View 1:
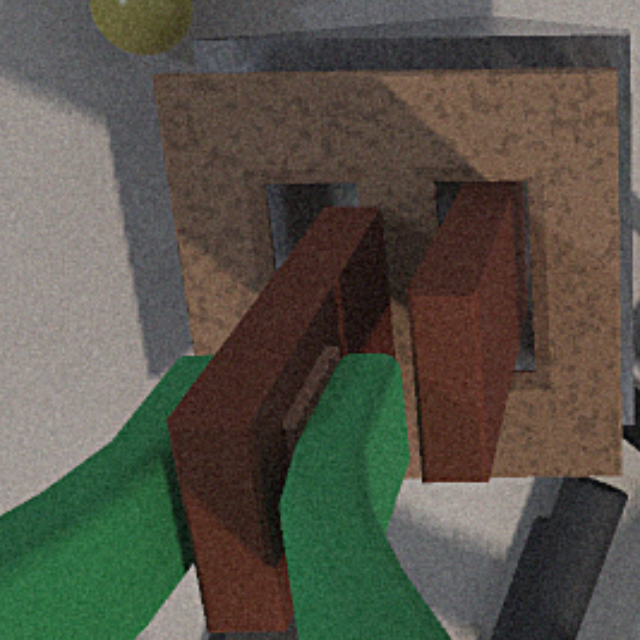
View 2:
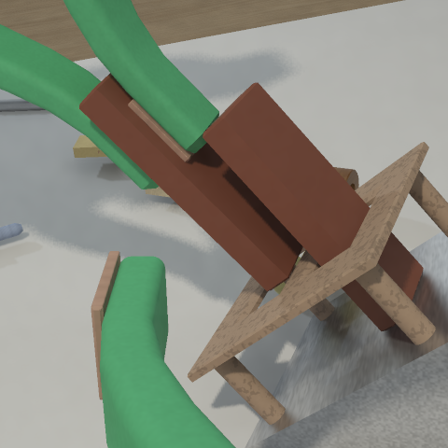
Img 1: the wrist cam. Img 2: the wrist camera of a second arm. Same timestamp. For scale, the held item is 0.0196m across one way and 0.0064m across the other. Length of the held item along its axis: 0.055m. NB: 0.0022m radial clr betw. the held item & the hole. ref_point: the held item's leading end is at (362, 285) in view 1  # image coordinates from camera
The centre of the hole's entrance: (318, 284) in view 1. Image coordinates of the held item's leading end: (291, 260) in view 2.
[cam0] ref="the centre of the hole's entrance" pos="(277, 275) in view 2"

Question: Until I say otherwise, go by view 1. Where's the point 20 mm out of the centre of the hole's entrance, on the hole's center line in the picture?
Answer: (275, 341)
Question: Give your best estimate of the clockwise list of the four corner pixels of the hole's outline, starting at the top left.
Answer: (261, 185), (355, 184), (373, 377), (284, 378)
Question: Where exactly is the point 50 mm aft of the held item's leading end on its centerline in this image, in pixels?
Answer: (244, 501)
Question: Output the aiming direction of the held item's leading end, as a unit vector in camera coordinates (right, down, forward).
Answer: [0.01, -0.43, 0.90]
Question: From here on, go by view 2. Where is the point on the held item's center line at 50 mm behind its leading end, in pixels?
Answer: (124, 94)
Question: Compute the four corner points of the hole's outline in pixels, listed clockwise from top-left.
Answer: (278, 259), (310, 236), (276, 293), (242, 316)
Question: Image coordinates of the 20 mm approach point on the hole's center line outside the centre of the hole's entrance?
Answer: (216, 209)
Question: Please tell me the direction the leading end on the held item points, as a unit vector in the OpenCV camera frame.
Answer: [0.70, 0.68, 0.22]
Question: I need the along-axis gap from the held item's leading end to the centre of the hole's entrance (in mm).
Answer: 1.0 mm
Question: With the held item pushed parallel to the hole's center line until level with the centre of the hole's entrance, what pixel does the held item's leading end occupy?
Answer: (294, 263)
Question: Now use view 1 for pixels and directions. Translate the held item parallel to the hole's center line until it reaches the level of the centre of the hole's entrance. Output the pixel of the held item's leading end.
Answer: (364, 282)
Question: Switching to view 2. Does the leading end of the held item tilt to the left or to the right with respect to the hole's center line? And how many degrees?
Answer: right, 2°
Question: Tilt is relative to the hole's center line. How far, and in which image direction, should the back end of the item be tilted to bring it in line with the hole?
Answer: 2° to the right
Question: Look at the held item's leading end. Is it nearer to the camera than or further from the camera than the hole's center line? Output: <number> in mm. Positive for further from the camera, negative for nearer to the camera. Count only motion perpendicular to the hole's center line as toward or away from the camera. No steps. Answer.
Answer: -3.0
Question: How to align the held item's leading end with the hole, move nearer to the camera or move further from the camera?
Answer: further
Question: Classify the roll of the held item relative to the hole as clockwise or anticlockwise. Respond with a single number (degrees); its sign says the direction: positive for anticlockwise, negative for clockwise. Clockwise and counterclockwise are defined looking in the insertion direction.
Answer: 0
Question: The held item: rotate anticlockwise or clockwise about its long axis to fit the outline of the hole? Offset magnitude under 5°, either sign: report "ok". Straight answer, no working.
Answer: ok
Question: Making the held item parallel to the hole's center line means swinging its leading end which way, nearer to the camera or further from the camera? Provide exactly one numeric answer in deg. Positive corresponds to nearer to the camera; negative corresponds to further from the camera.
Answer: 3
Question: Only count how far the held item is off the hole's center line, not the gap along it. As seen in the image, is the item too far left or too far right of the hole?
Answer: Too far right
